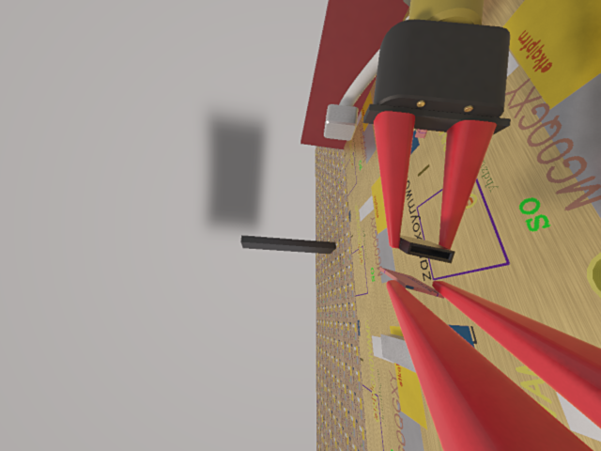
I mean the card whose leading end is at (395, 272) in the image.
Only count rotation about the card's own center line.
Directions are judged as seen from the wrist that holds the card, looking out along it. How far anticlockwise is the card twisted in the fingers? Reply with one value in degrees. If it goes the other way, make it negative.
-16
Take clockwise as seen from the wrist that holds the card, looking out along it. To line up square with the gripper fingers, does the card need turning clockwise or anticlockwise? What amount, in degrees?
16° anticlockwise
